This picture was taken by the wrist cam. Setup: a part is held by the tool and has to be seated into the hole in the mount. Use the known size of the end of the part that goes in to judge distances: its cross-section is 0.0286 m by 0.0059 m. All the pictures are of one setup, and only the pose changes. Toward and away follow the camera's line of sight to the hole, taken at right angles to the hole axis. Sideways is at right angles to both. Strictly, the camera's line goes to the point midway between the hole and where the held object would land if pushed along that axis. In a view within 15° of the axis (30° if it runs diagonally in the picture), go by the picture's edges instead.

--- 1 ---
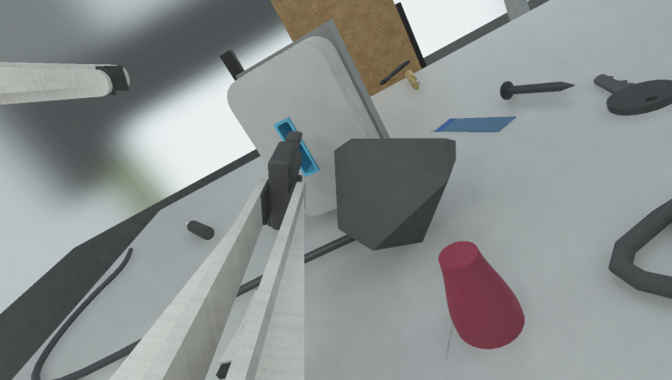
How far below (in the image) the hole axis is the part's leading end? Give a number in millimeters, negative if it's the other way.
-2

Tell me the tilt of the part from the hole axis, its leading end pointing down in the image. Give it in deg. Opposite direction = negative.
0

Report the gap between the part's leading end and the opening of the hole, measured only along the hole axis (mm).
12

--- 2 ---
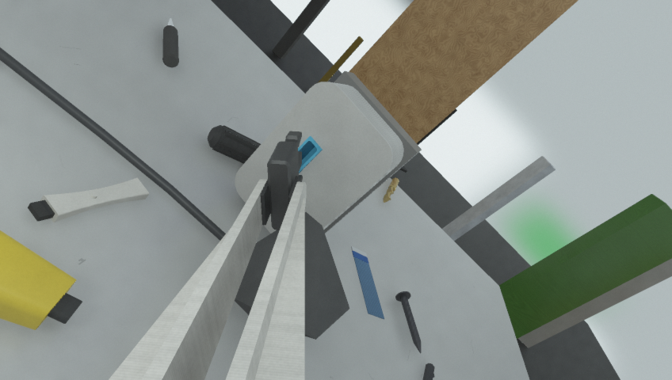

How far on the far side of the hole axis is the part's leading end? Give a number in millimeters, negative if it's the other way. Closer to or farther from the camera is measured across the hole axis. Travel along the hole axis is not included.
-7

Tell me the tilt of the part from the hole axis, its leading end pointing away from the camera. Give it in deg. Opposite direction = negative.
11

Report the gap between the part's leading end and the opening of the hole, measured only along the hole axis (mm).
10

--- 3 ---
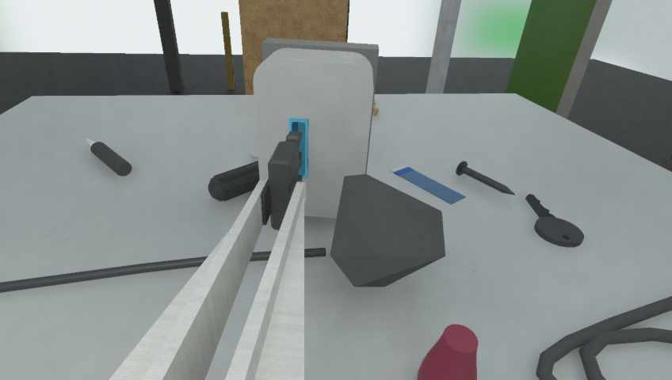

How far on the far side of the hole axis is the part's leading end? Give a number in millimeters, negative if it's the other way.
0

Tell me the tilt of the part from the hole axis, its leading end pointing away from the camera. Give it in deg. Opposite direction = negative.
0

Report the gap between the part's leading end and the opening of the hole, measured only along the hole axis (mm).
7

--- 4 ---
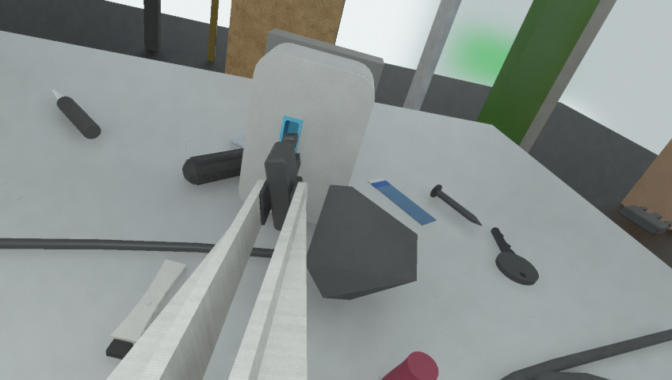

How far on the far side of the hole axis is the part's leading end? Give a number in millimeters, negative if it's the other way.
1

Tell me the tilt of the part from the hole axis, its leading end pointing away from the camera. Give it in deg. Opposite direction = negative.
2

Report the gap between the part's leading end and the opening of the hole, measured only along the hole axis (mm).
3

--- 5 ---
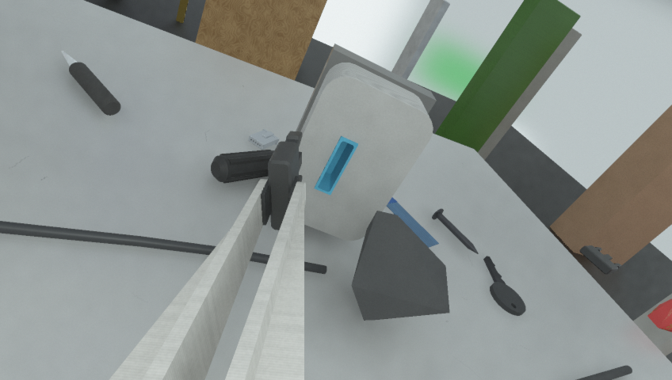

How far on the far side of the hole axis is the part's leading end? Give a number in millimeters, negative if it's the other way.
-4

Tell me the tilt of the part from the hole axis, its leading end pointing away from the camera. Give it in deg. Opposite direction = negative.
1

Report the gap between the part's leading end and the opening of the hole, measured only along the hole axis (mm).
2

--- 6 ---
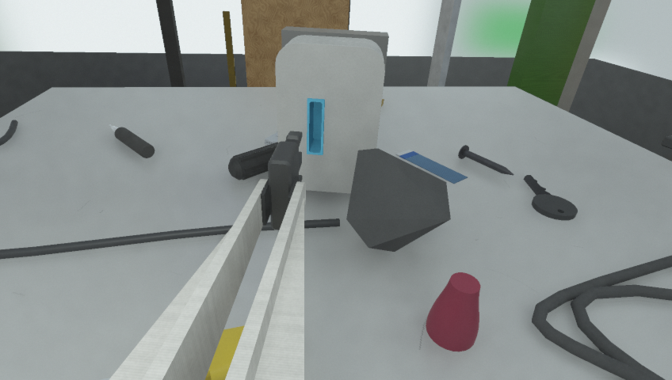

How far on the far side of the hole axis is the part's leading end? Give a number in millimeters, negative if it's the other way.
5

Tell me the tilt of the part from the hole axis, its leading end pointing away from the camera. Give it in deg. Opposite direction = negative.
0

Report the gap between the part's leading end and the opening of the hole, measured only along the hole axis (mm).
30

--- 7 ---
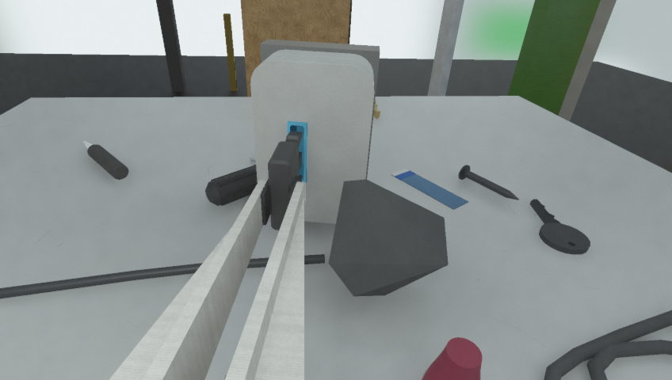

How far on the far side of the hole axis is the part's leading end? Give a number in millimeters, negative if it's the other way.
0

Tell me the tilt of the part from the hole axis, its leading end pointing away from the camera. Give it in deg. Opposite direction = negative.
0

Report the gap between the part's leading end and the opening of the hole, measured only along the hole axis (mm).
2
